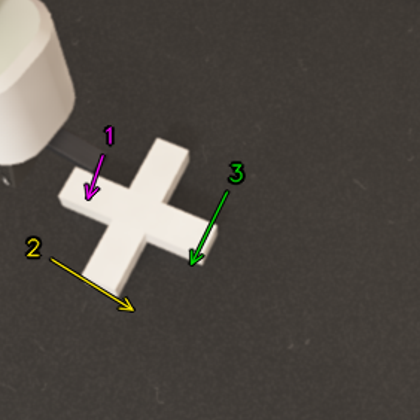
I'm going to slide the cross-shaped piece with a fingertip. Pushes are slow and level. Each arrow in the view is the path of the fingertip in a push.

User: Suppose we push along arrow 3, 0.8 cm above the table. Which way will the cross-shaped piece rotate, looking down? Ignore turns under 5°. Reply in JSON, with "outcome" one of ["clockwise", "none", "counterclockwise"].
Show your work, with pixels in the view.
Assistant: The push goes from [227, 191] to [191, 263].
In the view, it goes mostly down.
The center of mass is at [138, 215].
The push's line passes right of the center of mass.
Pushing down, right of the center of mass, turns it clockwise.
Answer: {"outcome": "clockwise"}
